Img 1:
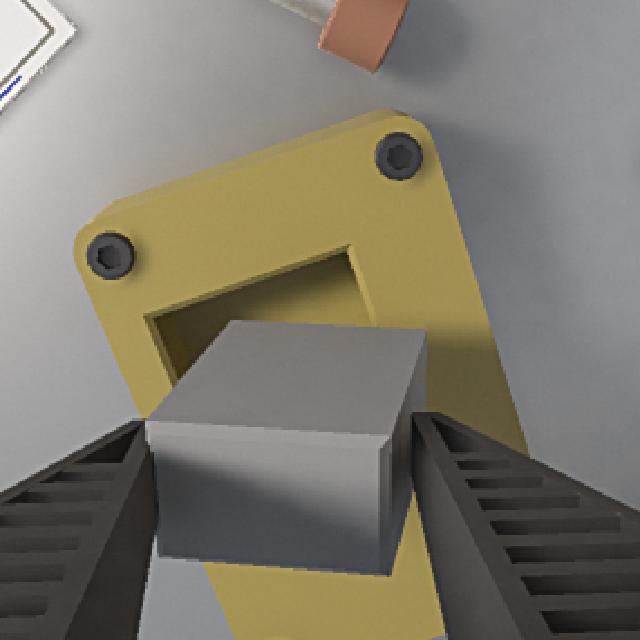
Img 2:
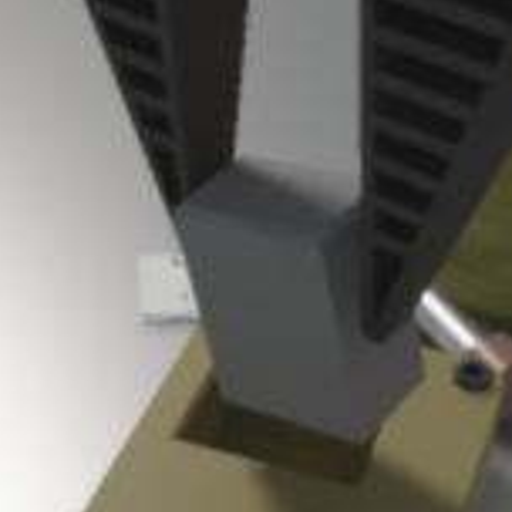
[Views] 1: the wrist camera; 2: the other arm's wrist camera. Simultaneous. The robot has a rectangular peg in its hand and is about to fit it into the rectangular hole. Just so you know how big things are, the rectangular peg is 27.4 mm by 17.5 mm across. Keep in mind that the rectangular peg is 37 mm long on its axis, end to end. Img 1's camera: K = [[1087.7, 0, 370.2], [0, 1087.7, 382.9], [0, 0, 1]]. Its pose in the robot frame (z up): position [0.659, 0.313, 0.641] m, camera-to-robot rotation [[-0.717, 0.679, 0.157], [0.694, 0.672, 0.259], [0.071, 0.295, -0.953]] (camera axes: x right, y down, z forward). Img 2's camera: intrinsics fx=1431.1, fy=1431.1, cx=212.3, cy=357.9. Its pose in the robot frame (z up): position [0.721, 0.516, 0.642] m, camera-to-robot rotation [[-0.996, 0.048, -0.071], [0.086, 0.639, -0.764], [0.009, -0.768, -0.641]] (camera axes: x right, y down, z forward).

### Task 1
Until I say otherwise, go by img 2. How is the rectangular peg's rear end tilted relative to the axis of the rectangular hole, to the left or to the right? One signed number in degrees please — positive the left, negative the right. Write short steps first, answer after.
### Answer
Leading end at (324, 393)
30 mm back along its center line: (287, 233)
If it were straight, that would be at (336, 237)
The difference has a component of 49.0 px to the left
At about 6.9 px/mm, that's 49.0 / 6.9 = 7.1 mm
Its rear end leans asin(7.1 / 30) = 14° that way, so its leading end points to the right
So: 14
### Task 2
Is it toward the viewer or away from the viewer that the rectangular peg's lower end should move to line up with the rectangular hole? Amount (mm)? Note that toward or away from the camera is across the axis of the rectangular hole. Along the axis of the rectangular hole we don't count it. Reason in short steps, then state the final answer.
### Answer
Img 2: leading end at (324, 393), rectangular hole at (285, 419)
Img 1: leading end at (330, 380), rectangular hole at (273, 349)
Let g be the gap along the axis, d the offset away from img 2's camera, and s the offset to the right in img 2
s ≈ 6.0 mm
In img 2 it looks 4.3 mm out along the axis: 0.74 g + 0.67 d - 0.01 s = 4.3
In img 1 it looks 4.0 mm out along the axis: 0.27 g - 0.76 d - 0.6 s = 4.0
Solving: g = 11.3 mm, d = -6.0 mm
So: 6.0 mm away
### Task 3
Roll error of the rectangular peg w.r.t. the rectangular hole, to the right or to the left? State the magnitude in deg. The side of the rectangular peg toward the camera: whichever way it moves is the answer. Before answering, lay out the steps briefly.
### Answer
Across its leading end, its midline runs from (262, 375) to (390, 414)
Matched to the rectangular hole, that would run from (250, 390) to (400, 398)
So it's rolled about 18° to the left
So: 18° left
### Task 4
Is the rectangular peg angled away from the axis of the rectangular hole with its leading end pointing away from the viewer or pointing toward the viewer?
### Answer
toward
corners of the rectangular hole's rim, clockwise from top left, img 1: (151, 319), (347, 251), (390, 378), (202, 442)
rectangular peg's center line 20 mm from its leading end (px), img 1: (300, 439)
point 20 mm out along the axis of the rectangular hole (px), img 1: (271, 389)
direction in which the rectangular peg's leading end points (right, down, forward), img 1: [0.16, -0.37, 0.91]
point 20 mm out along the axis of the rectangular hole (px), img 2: (290, 324)
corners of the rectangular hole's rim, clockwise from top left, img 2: (220, 360), (391, 402), (356, 483), (176, 435)
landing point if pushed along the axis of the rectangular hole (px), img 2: (319, 446)
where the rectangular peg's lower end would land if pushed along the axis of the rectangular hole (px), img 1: (328, 358)
